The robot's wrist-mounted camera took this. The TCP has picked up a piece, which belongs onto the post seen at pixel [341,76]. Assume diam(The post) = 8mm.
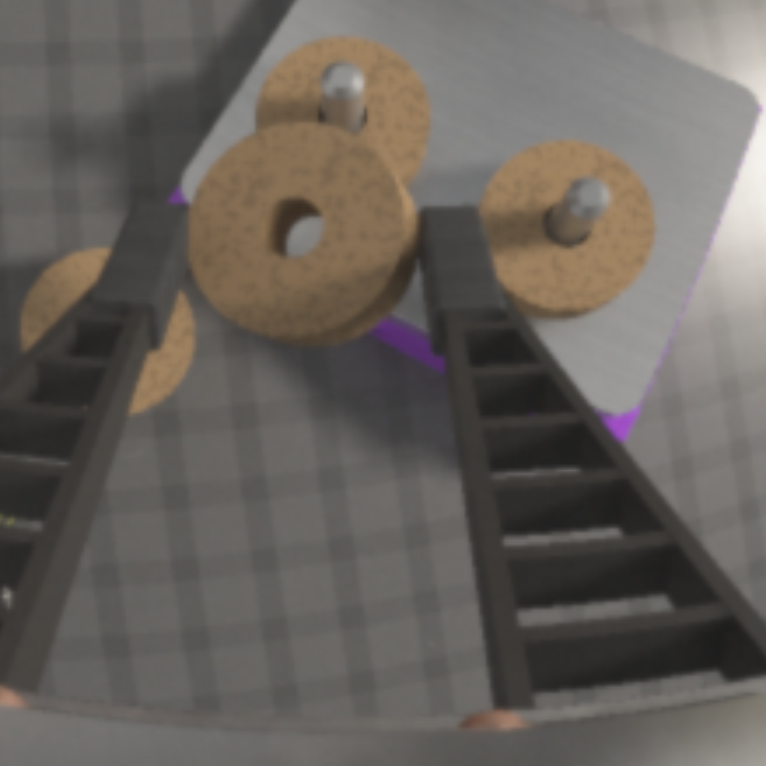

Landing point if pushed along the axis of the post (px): (316, 252)

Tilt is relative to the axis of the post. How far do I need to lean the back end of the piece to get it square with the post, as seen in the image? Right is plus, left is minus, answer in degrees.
14°

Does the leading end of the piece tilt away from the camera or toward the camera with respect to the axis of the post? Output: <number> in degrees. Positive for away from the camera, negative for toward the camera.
-1
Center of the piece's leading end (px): (315, 244)
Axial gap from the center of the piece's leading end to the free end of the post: 7.2 mm

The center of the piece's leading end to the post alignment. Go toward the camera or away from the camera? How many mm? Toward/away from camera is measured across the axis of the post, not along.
Away, 32.8 mm
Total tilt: 14°
